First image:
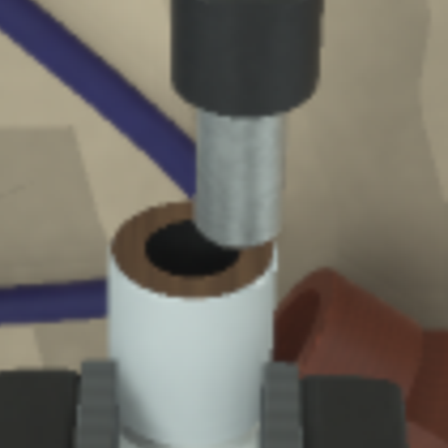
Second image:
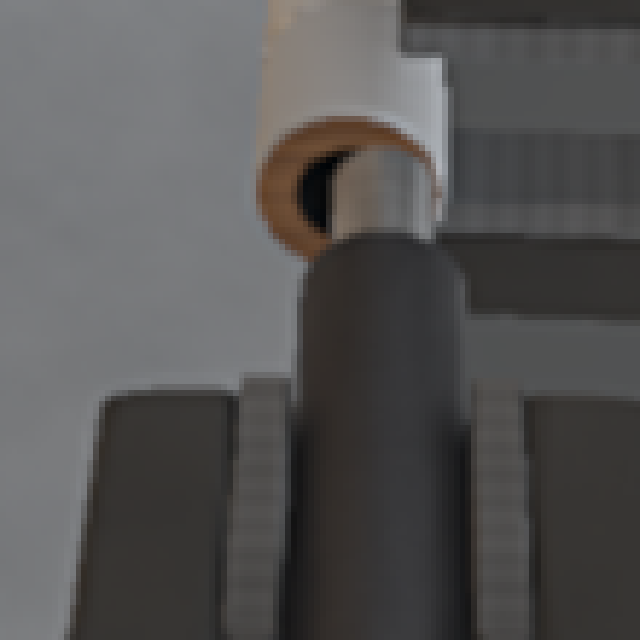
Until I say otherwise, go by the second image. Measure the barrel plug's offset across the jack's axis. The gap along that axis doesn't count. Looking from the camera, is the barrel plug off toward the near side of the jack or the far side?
Near side
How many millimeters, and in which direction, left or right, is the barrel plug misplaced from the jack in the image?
2 mm, right
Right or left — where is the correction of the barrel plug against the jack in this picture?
Left
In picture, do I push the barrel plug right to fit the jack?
No
